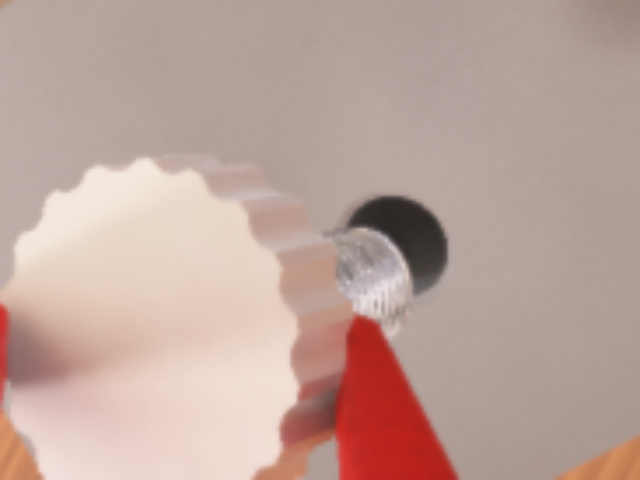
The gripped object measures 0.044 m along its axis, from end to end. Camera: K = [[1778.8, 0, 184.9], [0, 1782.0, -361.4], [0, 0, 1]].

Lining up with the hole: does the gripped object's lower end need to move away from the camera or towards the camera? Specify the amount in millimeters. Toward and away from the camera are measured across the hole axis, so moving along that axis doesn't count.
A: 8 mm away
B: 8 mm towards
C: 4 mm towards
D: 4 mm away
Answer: A
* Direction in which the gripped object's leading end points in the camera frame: [0.49, 0.20, 0.85]
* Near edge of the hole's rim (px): (410, 203)

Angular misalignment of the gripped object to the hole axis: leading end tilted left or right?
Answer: Right
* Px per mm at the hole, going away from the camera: 8.0
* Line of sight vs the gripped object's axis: 25.1°
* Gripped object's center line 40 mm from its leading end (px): (163, 337)
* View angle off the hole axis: 24.3°
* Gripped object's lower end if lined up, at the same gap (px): (356, 367)
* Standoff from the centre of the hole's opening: 30 mm
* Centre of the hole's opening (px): (394, 250)

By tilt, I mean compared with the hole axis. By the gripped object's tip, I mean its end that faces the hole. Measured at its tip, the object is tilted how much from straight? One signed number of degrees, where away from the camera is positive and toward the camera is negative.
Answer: +10.6°

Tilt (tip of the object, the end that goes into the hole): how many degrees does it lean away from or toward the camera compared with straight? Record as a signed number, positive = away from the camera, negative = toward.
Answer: 10.6°
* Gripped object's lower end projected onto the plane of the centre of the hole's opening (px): (398, 179)
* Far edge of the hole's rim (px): (378, 297)
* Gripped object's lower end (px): (360, 285)
